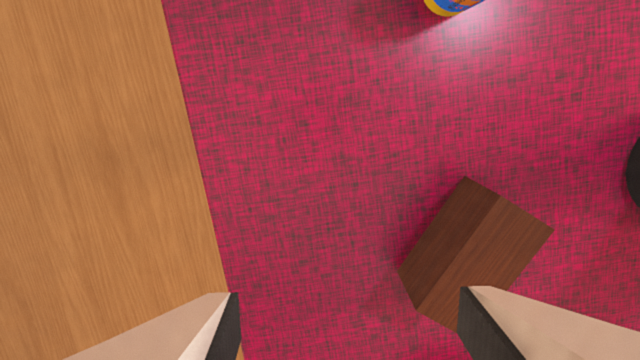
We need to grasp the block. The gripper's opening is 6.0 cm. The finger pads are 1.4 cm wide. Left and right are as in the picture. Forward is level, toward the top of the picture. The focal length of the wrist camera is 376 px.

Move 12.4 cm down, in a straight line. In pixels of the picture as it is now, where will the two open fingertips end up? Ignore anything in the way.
(277, 194) and (378, 192)

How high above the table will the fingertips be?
6.1 cm

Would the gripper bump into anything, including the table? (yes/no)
no

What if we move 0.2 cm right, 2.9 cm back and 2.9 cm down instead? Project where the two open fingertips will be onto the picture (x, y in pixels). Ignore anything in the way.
(264, 338) and (426, 333)
